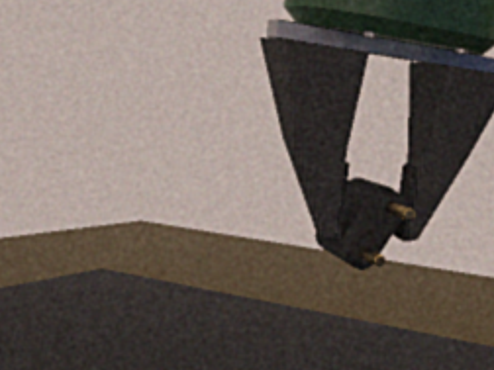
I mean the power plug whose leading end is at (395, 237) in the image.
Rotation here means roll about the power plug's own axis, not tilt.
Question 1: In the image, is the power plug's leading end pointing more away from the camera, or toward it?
toward
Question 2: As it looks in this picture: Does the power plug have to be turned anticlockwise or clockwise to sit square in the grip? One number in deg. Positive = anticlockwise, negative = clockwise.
+29
